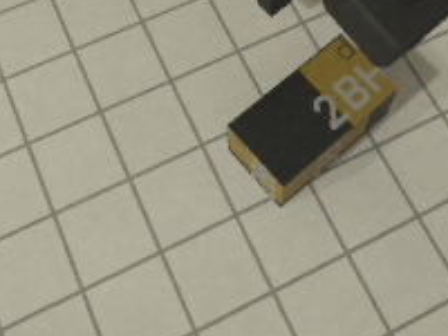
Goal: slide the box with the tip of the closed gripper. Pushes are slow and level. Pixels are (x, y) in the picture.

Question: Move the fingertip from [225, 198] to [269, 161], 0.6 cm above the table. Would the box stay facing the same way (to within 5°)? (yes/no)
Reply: yes
